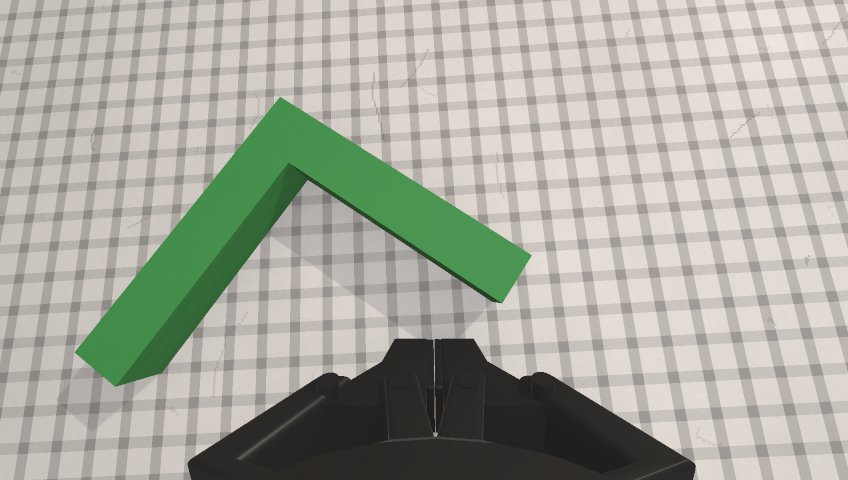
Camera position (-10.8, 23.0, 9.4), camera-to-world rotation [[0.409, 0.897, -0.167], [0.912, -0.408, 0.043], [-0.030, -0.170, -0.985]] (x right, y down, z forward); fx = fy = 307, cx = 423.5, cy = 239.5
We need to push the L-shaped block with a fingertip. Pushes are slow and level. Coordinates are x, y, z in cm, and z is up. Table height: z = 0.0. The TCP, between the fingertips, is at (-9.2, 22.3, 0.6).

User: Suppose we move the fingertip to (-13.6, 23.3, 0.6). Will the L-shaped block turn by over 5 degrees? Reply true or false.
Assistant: true
